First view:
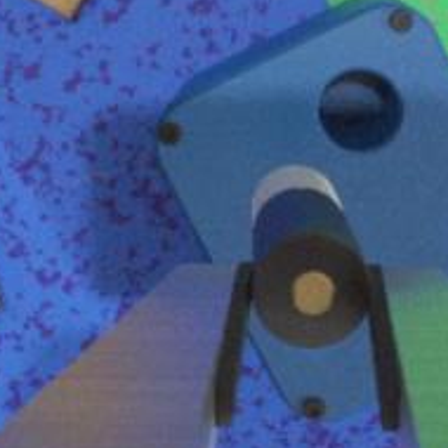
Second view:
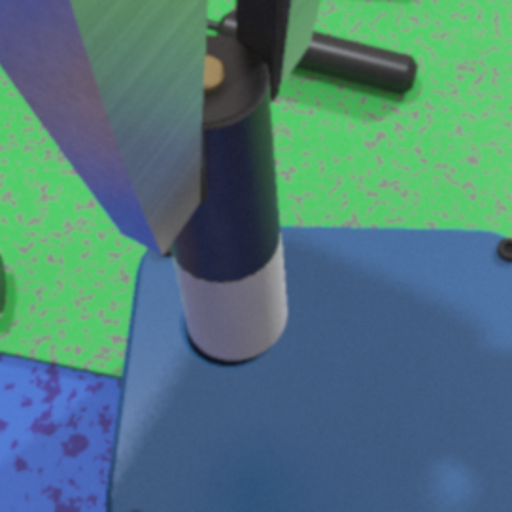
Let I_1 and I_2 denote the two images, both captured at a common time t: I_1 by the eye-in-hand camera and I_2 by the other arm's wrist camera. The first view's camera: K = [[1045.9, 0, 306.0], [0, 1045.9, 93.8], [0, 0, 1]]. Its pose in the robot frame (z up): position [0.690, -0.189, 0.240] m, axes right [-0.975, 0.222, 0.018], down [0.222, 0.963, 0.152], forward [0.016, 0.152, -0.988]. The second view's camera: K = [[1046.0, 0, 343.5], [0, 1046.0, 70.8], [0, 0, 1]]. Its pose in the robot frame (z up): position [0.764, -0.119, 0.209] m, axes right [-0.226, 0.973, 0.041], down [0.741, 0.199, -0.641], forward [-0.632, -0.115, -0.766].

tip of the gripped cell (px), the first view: [294, 207]
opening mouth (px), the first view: [359, 111]
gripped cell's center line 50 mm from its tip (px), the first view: [312, 291]
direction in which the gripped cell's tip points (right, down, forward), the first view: [-0.05, -0.09, 0.99]
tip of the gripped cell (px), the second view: [237, 315]
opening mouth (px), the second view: [230, 321]
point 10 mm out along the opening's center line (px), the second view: [227, 294]
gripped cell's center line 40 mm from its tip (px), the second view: [211, 137]
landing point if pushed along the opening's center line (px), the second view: [244, 410]
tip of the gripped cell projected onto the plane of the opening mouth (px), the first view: [293, 162]
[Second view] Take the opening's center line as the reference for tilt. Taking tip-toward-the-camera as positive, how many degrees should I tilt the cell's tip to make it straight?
-4 degrees
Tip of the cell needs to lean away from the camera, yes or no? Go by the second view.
Yes
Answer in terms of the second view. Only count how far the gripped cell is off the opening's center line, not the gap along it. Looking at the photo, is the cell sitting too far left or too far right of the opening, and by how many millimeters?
Too far right, 1 mm
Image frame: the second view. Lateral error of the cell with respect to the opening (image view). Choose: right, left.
Right
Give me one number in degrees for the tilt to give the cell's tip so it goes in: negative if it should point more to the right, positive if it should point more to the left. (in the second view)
+2°
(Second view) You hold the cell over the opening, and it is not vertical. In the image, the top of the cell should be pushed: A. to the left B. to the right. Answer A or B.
B
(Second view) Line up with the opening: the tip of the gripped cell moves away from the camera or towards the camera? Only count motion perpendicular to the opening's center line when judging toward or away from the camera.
away
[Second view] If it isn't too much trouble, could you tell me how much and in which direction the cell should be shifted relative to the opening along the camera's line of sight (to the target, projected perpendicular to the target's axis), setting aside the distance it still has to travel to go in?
17 mm away from the camera
